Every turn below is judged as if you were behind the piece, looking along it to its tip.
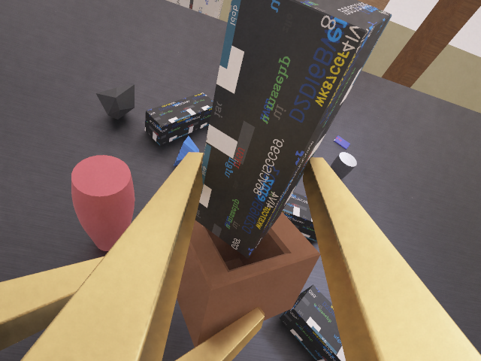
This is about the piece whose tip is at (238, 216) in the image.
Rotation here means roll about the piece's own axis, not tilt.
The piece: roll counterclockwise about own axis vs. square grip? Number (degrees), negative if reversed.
-31

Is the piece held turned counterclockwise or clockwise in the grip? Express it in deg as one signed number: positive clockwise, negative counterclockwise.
31
